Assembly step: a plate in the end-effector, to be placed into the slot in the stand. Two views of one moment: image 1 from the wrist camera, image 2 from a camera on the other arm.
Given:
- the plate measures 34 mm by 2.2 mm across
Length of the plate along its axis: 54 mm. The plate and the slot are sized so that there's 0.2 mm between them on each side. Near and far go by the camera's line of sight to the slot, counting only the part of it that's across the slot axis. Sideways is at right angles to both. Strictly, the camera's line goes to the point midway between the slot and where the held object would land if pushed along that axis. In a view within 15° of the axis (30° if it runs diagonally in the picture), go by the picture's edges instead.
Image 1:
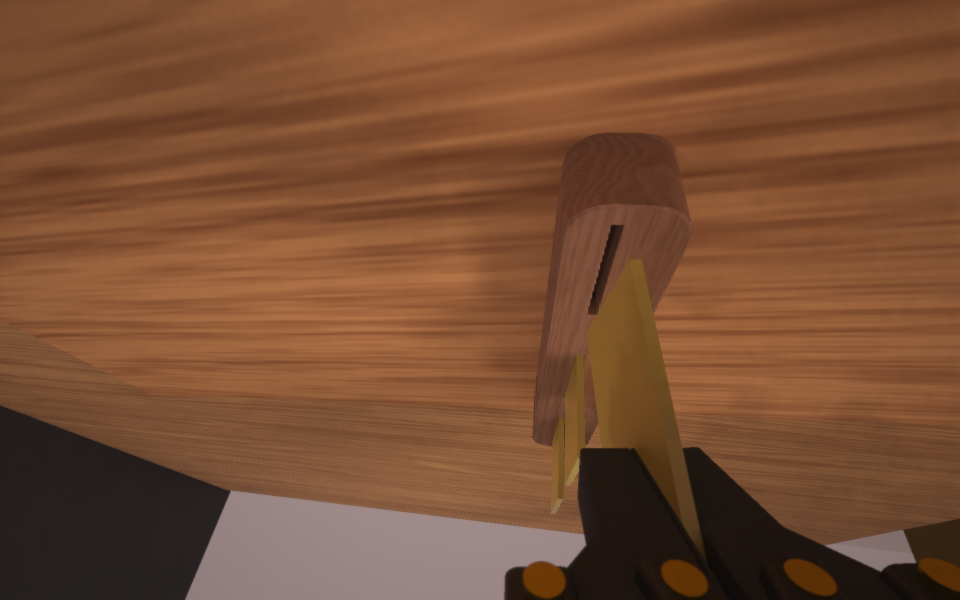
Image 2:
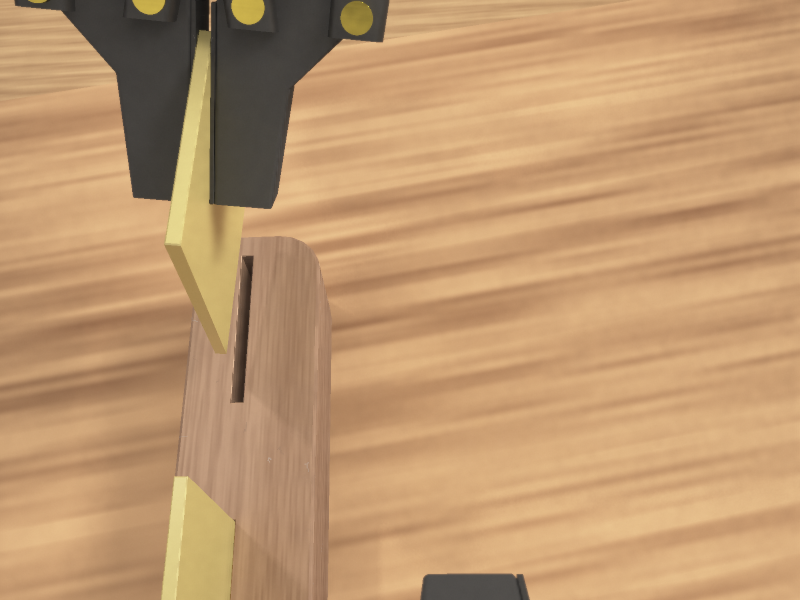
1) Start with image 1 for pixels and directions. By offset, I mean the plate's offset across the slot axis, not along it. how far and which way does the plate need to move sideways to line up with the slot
1 mm left
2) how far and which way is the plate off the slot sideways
1 mm right
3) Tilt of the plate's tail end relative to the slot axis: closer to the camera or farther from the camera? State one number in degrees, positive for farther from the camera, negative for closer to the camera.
10
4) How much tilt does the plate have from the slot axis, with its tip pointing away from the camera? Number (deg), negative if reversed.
-10
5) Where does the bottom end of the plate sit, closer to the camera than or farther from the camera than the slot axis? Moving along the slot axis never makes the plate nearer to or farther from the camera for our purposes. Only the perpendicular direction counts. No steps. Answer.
closer
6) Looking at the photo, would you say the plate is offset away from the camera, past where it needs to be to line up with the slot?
No
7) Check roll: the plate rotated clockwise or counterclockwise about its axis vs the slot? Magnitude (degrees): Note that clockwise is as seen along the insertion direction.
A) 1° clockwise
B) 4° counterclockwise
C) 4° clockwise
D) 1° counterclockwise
C
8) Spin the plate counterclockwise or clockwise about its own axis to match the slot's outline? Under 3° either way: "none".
counterclockwise
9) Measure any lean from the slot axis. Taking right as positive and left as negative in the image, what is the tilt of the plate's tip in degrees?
-5°
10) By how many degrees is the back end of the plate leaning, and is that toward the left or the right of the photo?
5°, toward the right.
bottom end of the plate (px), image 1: (609, 300)
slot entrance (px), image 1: (602, 276)
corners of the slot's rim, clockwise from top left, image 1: (611, 225), (623, 225), (596, 315), (587, 314)
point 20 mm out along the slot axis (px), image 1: (607, 348)
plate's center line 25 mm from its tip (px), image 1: (628, 418)
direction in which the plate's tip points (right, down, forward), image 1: [-0.01, -0.89, 0.45]
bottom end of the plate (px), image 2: (231, 273)
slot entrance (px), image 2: (242, 325)
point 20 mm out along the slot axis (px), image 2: (220, 279)
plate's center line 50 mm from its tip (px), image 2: (194, 146)
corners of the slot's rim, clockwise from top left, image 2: (242, 255), (253, 255), (243, 402), (230, 402)
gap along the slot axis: 1.2 cm
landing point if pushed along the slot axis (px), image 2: (243, 299)
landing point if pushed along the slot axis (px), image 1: (606, 259)
